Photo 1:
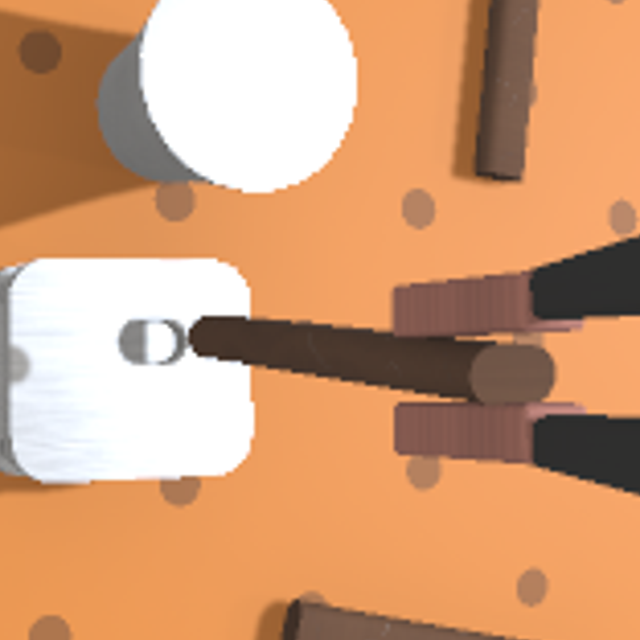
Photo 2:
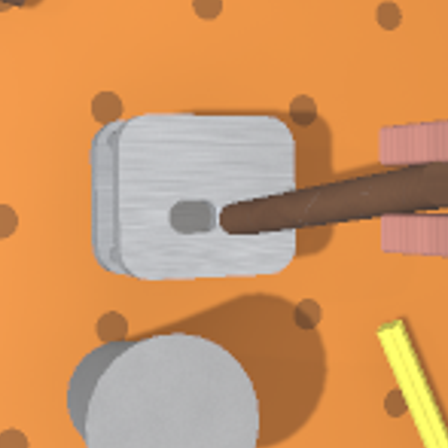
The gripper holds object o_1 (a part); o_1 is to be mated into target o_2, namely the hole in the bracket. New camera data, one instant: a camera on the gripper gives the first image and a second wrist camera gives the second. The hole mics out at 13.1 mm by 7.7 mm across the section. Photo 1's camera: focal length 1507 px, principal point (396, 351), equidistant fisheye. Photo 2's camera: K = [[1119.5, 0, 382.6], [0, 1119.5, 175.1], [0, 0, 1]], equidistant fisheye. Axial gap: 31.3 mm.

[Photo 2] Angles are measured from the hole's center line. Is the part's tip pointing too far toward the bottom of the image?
Yes
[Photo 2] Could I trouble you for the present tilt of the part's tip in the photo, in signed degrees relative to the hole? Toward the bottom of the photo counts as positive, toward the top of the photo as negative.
+4.5°
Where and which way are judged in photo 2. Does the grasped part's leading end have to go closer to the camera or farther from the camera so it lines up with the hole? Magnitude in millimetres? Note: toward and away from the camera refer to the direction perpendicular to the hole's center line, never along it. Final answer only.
Farther, 0.2 mm
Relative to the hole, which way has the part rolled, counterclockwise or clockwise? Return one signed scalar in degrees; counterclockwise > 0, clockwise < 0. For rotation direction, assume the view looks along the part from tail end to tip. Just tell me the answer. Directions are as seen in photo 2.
0.0
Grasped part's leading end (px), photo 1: (221, 336)
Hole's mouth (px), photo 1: (153, 341)
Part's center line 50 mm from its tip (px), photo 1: (369, 356)
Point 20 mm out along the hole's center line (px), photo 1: (194, 338)
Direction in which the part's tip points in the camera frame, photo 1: [-0.51, -0.06, 0.86]
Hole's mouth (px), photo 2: (195, 216)
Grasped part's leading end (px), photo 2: (244, 218)
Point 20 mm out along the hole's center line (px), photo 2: (226, 217)
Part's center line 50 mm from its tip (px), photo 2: (350, 200)
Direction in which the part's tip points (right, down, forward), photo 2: [-0.50, 0.10, 0.86]
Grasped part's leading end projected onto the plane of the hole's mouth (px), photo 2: (194, 216)
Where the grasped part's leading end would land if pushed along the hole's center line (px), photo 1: (154, 341)
